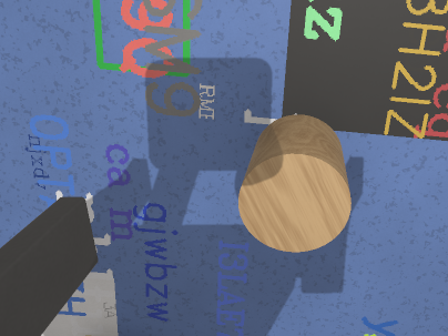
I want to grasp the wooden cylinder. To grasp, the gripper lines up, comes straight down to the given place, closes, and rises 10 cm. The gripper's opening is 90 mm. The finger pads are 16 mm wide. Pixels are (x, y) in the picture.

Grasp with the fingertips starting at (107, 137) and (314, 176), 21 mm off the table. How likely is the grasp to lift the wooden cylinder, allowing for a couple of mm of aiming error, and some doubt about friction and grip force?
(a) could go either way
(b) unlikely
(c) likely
b
